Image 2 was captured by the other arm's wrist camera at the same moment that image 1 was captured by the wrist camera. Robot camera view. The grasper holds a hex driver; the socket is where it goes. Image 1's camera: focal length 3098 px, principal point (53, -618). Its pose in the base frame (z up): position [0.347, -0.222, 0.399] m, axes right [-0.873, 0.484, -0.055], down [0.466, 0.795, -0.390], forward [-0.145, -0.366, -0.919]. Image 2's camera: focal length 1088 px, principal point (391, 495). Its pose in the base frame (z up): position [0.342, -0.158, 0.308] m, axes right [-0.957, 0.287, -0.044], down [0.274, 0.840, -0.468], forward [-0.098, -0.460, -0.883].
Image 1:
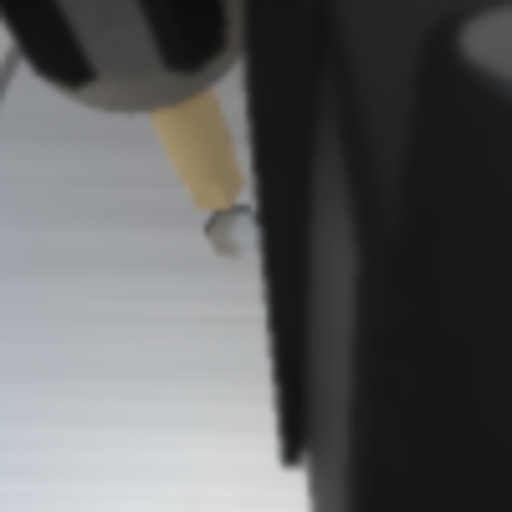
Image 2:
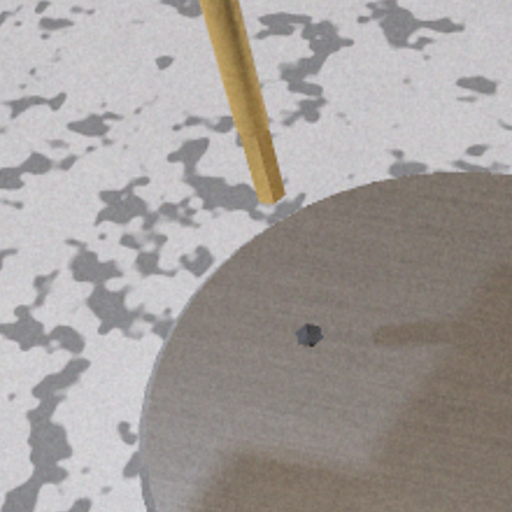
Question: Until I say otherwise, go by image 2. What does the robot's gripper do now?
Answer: Tilt the hex driver's top 3° right, pivoting on its lower end. Move the hex driver 1.4 mm right and 0.5 mm away from the camera. Then guide it straight in.
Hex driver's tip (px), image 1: (214, 183)
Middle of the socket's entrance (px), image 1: (233, 230)
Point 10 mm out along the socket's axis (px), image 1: (233, 208)
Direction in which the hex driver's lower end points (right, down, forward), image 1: [0.11, 0.39, 0.91]
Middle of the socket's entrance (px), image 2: (309, 335)
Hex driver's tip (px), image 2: (270, 194)
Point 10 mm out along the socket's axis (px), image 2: (300, 287)
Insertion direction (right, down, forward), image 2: [0.04, 0.47, 0.88]
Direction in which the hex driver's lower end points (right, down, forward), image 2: [0.10, 0.48, 0.87]
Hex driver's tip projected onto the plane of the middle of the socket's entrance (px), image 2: (299, 340)
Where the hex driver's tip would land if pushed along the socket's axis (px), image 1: (217, 246)
